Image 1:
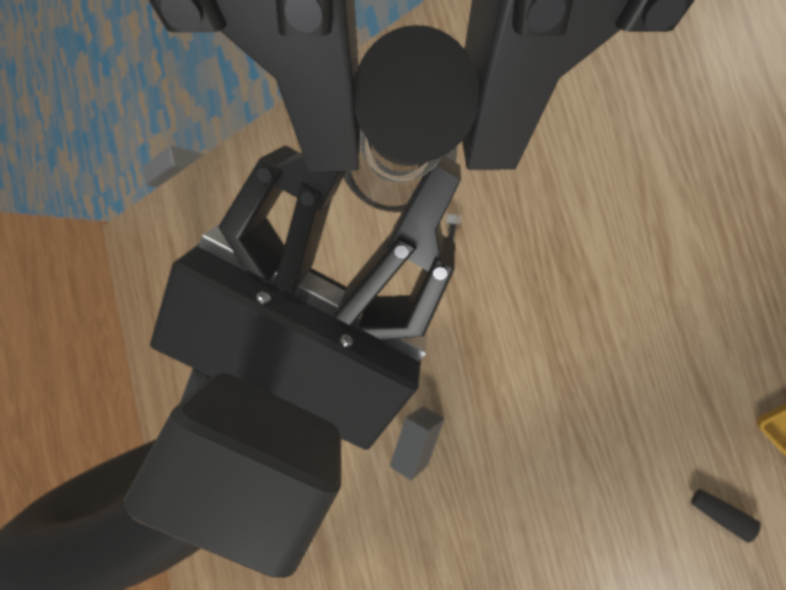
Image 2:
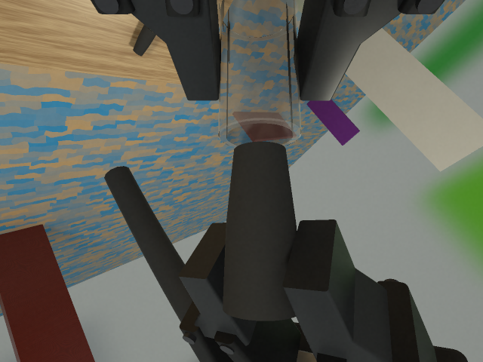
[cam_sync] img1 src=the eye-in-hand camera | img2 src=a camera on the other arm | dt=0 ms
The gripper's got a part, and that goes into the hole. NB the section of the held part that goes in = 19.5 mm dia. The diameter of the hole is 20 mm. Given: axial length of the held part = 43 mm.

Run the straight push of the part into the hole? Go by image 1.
Yes. It's lined up and straight, so guide it straight in.
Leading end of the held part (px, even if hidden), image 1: [404, 131]
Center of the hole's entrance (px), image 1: [403, 133]
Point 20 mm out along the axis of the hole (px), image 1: [407, 122]
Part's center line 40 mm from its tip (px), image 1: [414, 100]
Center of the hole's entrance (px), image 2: [259, 137]
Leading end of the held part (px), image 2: [259, 150]
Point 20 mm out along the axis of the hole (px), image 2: [260, 203]
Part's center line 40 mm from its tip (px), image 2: [261, 294]
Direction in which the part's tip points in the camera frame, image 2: [0.00, -0.98, 0.21]
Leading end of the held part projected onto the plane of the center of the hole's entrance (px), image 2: [259, 137]
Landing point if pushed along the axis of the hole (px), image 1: [403, 133]
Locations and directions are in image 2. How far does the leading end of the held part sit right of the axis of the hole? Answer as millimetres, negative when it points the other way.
0
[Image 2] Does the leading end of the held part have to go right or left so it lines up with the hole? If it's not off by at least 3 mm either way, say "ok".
ok
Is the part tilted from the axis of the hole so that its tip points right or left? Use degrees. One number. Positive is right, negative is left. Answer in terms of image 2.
0.0
